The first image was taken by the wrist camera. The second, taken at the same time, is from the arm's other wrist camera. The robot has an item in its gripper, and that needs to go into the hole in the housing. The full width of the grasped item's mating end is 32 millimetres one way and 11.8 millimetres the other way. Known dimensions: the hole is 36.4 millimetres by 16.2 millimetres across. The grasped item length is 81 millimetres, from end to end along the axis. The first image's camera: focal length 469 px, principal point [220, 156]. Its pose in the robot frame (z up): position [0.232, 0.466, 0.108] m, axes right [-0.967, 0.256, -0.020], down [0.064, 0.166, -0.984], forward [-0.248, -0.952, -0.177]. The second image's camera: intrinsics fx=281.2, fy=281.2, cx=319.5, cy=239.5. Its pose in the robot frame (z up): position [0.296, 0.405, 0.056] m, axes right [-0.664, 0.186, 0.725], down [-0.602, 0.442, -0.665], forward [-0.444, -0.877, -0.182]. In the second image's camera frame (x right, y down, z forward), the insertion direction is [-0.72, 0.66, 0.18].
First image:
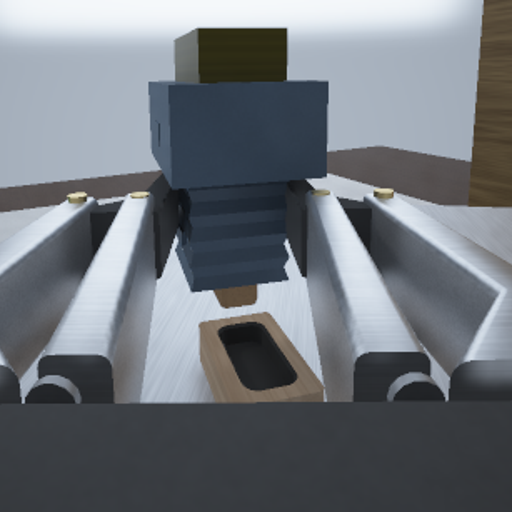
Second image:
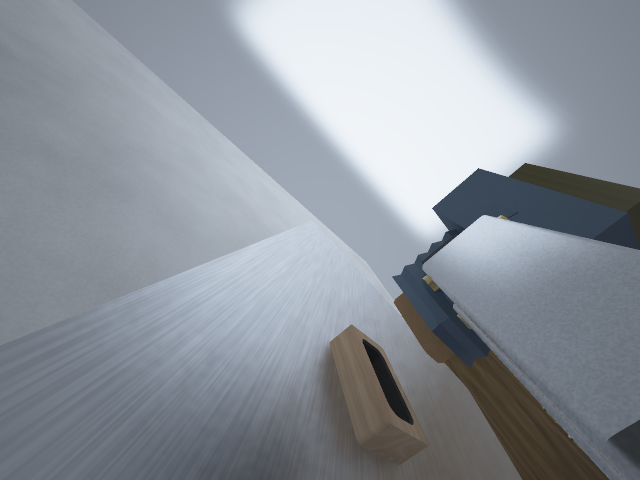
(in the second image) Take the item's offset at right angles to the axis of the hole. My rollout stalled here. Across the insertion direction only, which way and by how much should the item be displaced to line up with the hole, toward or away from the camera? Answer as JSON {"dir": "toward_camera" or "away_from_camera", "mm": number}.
{"dir": "away_from_camera", "mm": 4}
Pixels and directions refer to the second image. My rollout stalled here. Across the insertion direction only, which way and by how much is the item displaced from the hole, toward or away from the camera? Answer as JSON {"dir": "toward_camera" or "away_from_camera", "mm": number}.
{"dir": "toward_camera", "mm": 4}
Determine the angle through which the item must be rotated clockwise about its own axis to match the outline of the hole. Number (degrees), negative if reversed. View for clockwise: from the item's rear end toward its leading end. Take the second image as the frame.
-2
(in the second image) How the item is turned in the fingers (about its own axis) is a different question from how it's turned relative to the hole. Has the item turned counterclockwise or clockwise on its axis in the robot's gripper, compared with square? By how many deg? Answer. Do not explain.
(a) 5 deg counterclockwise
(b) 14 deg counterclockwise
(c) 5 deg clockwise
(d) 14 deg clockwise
b
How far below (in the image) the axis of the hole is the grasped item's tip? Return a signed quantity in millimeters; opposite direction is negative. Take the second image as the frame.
-8
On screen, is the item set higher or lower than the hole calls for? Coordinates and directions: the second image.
higher
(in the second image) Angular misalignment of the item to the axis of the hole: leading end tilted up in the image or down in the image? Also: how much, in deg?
0 deg
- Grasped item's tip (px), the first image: [227, 285]
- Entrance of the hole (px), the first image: [254, 352]
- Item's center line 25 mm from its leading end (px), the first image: [226, 213]
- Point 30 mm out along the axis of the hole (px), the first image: [253, 268]
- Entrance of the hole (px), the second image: [385, 377]
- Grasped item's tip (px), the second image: [414, 329]
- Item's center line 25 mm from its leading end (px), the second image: [462, 292]
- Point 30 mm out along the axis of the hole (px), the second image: [440, 336]
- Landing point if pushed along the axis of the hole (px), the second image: [372, 362]
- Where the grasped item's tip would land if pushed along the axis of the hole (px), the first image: [228, 349]
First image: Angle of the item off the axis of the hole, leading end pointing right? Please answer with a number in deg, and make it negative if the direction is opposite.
0
